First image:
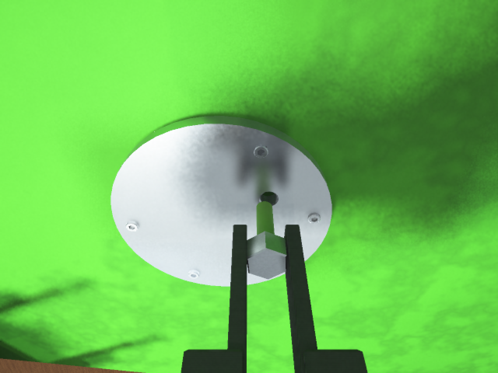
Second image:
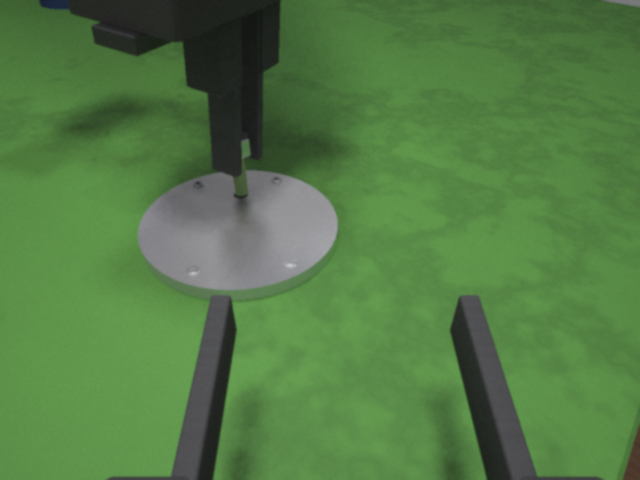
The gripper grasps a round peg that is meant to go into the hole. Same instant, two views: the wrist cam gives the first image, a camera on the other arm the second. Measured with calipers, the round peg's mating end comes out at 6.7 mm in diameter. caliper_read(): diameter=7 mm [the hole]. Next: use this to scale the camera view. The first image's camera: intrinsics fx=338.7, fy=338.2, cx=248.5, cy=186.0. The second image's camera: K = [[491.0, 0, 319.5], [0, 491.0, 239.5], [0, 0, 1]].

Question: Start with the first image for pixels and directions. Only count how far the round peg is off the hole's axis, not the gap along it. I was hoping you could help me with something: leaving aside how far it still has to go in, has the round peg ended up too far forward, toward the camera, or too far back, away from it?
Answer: back

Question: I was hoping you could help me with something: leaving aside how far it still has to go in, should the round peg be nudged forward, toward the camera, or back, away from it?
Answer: forward

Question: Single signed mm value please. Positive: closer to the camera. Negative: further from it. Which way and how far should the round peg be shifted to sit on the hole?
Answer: 2.2

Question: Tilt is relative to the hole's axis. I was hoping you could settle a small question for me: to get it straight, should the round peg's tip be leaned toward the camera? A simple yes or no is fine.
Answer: Yes

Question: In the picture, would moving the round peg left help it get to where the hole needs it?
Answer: No

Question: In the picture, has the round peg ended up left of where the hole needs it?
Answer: Yes
